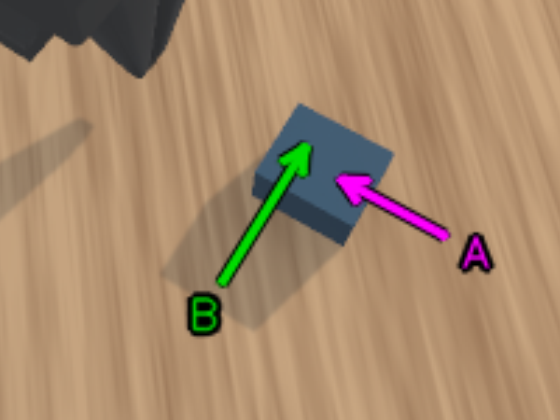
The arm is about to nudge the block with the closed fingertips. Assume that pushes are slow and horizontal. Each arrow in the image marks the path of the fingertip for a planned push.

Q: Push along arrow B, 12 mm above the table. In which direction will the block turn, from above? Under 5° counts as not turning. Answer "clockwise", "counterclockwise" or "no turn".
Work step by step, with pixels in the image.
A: The push goes from (222, 281) to (304, 148).
In the image, it goes mostly up.
The center of mass is at (321, 174).
The push's line passes left of the center of mass.
Pushing up, left of the center of mass, turns it clockwise.
Answer: clockwise
